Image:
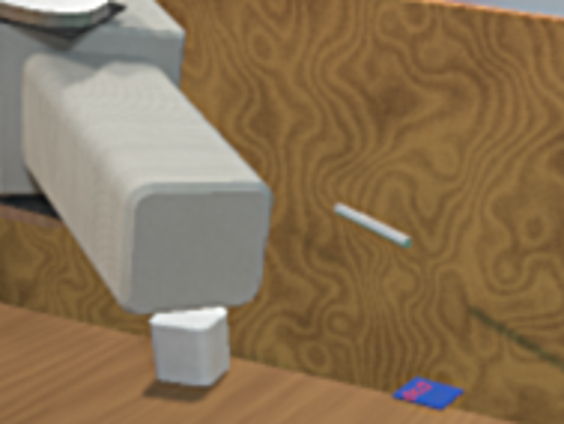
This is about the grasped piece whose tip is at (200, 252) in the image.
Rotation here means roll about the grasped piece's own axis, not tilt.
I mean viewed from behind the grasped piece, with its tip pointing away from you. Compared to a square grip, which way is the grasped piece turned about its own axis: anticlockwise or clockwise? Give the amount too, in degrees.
Anticlockwise, 4°

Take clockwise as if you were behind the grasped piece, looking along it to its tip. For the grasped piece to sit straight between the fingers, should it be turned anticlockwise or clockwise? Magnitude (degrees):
Clockwise, 4°

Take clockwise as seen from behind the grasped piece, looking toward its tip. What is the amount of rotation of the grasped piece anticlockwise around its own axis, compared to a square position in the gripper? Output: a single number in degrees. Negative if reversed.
+4

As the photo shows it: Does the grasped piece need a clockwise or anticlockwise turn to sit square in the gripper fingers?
Anticlockwise
